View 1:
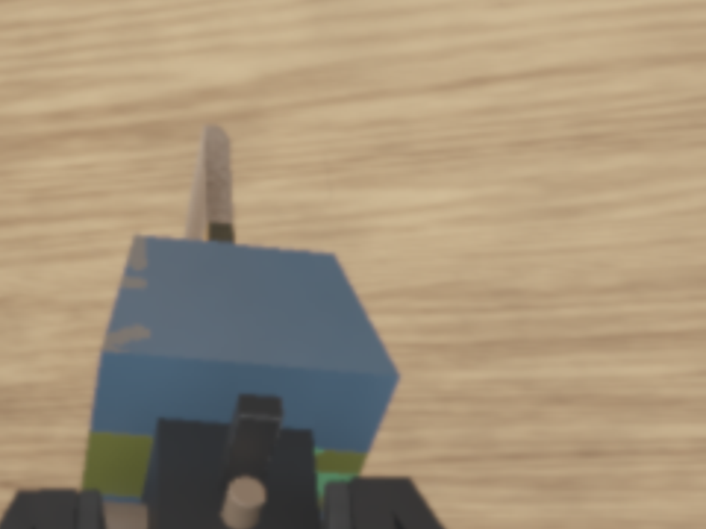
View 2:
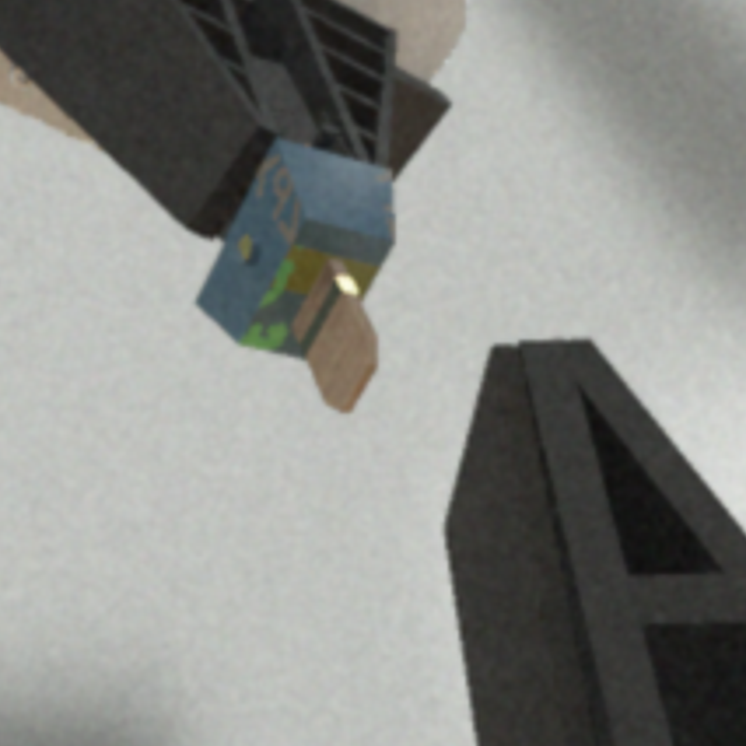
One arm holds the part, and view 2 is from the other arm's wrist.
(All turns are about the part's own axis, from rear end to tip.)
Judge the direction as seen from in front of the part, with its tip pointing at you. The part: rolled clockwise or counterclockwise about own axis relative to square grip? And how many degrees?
10 deg counterclockwise
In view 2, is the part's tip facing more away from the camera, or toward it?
toward
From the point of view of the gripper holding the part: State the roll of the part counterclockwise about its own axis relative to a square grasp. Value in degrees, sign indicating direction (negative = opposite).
-10
